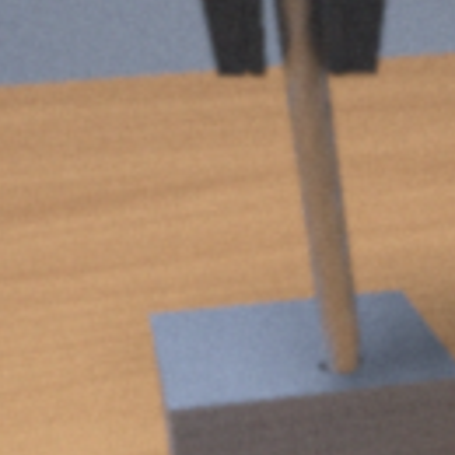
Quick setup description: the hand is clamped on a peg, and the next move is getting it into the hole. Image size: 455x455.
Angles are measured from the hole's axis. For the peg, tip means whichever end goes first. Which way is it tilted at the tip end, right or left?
right
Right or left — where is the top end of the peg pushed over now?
It is pushed over to the left.
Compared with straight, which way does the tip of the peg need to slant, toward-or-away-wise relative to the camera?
Toward the camera
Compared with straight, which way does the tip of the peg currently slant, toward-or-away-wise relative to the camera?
Away from the camera
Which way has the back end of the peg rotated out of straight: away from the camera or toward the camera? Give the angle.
Toward the camera, 8.7°
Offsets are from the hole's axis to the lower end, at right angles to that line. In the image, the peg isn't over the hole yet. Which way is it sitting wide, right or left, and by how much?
Right, 0.8 mm
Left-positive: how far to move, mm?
0.8 mm
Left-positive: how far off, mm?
-0.8 mm
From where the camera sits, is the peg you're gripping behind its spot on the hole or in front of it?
In front
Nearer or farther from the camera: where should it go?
farther
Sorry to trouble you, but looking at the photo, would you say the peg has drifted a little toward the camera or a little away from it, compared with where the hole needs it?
toward
